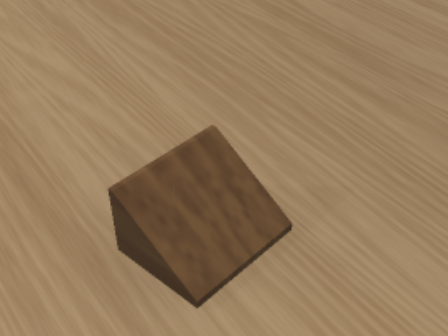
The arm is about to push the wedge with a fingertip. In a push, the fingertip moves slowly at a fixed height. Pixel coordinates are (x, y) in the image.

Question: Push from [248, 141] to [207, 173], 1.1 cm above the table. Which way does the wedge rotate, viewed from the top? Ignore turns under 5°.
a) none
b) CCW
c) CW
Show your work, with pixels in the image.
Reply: In the image, it goes mostly left.
The center of mass is at [194, 212]. Projected to the push's height, it's at [194, 207].
The push's line passes above the center of mass.
Pushing left, above the center of mass, turns it counterclockwise.
Answer: b
